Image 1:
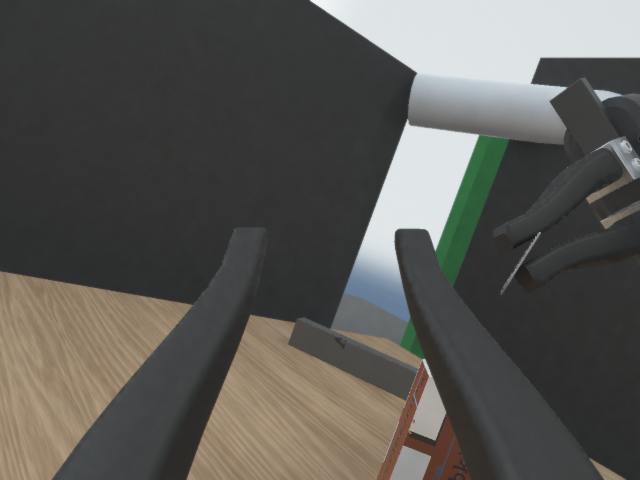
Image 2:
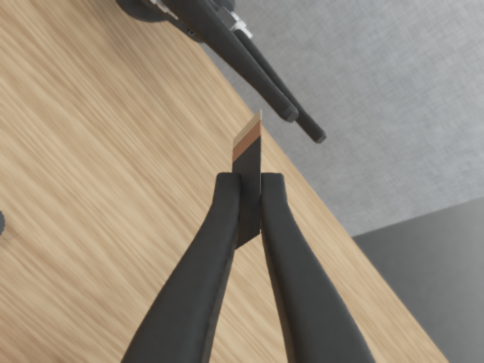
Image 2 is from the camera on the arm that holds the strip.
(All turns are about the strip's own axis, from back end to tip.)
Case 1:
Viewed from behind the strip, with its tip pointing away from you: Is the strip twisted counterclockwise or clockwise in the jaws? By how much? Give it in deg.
Clockwise, 30°

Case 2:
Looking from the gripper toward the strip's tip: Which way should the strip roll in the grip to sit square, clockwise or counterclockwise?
Counterclockwise

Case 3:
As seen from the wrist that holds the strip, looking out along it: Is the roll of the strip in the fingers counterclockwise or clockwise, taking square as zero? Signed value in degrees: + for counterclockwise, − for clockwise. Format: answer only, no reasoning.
-30

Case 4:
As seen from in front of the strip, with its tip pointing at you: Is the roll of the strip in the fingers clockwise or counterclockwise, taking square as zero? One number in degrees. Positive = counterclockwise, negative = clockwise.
30
